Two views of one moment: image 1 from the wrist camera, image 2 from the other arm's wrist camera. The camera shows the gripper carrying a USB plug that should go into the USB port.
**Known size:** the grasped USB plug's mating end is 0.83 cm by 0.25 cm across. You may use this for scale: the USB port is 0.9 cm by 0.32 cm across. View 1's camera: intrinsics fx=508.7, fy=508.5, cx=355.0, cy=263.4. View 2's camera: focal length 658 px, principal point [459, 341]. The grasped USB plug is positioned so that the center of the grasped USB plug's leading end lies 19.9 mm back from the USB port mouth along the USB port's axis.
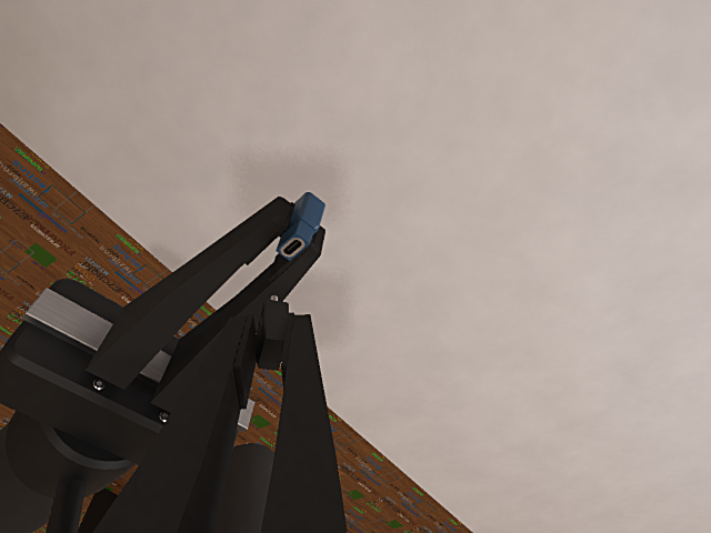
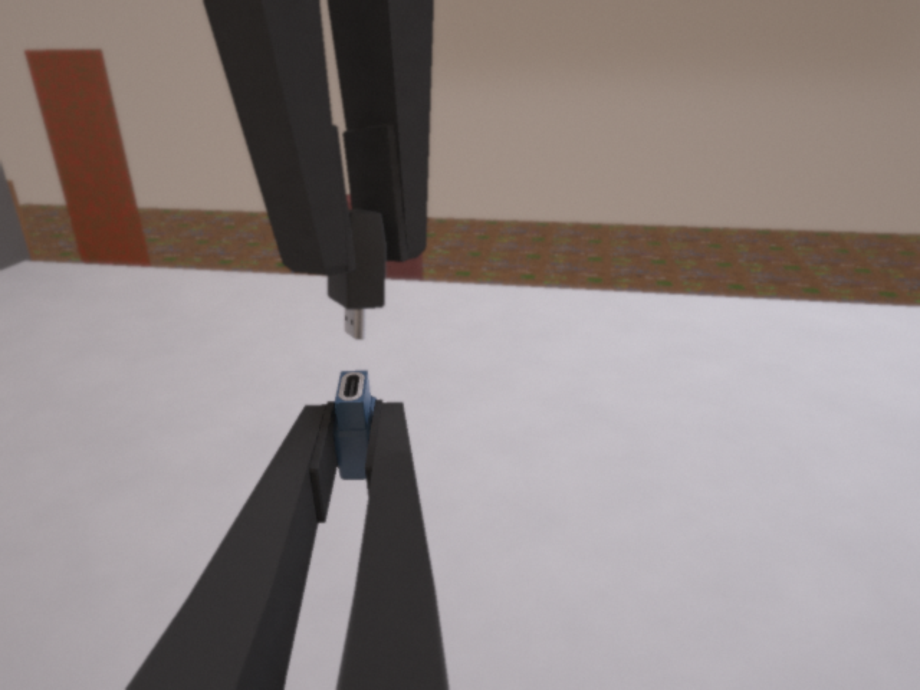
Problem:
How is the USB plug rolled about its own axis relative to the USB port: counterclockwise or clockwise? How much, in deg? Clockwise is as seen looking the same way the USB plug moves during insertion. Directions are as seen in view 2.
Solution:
25° counterclockwise

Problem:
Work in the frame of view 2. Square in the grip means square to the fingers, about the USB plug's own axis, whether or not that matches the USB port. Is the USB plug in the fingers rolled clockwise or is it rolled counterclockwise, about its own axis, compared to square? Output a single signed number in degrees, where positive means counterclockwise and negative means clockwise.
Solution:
-18

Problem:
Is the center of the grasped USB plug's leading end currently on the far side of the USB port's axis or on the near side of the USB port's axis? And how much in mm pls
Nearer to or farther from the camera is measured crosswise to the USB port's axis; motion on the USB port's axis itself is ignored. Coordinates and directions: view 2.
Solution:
9.7 mm to the near side

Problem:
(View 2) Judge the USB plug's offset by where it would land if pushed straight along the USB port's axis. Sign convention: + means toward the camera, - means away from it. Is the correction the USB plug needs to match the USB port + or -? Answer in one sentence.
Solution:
The correction is -.

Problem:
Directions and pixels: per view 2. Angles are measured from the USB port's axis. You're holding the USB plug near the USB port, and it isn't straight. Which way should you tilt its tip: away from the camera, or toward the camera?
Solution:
away

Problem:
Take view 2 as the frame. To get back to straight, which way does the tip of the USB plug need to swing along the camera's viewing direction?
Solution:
Away from the camera

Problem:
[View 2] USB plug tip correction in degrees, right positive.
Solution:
7

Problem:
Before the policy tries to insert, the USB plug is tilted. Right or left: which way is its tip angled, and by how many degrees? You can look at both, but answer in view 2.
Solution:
Left, 7 degrees

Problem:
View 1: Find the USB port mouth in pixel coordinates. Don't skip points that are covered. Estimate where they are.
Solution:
[292, 247]

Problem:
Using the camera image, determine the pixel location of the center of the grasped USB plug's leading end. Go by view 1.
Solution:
[272, 304]

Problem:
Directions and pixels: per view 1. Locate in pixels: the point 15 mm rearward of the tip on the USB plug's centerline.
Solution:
[272, 332]

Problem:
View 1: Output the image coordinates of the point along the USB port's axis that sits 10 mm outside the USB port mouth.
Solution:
[286, 266]

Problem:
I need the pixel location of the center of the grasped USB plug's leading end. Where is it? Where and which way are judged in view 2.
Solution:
[354, 335]

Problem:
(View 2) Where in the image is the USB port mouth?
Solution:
[351, 385]

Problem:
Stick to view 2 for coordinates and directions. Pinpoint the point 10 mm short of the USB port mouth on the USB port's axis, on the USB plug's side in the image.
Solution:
[347, 350]

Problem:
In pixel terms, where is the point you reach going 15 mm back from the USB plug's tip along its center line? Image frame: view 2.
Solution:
[355, 263]

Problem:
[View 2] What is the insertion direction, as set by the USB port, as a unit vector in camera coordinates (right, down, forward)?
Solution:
[0.02, 0.84, 0.55]

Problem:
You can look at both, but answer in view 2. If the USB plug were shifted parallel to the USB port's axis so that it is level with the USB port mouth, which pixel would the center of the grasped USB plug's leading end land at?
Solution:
[364, 410]

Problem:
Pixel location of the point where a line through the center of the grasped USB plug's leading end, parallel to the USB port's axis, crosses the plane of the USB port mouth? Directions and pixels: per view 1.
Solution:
[285, 265]
